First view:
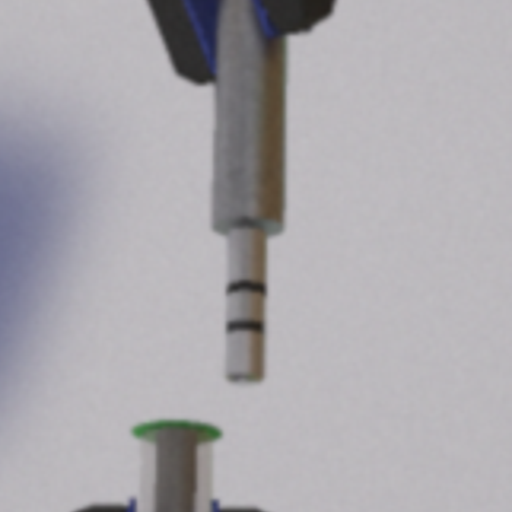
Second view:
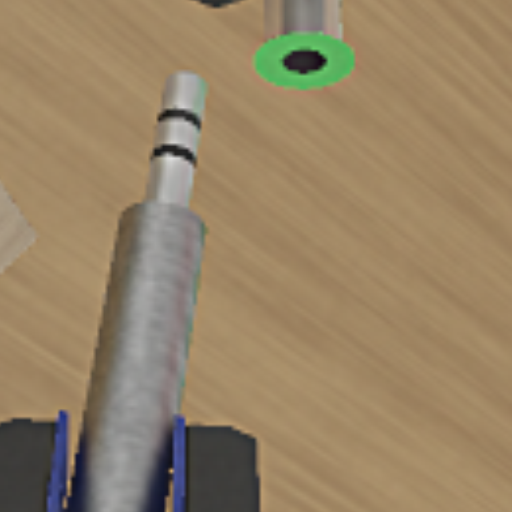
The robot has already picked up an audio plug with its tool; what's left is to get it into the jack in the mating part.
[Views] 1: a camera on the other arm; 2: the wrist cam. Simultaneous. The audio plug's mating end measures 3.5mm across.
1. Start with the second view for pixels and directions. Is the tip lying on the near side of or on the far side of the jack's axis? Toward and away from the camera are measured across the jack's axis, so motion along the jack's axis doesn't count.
near side
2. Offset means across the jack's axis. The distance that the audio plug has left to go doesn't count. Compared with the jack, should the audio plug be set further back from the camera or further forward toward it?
Further back
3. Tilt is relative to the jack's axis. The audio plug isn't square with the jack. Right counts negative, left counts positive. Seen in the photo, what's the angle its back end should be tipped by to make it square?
-6°
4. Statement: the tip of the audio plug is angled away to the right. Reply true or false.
true
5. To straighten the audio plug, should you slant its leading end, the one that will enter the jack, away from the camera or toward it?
toward
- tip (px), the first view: (244, 383)
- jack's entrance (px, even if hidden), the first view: (177, 433)
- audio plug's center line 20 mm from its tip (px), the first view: (249, 165)
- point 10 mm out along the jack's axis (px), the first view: (179, 329)
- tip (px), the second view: (186, 80)
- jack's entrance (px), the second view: (304, 61)
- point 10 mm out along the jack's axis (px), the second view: (306, 166)
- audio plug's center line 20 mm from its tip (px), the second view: (151, 294)
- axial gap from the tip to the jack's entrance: 2.4 mm
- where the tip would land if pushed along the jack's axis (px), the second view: (187, 55)
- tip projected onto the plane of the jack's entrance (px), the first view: (244, 410)
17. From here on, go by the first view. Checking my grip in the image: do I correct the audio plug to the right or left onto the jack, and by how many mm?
Left, 5.9 mm
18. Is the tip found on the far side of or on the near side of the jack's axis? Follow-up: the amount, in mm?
7.6 mm to the near side
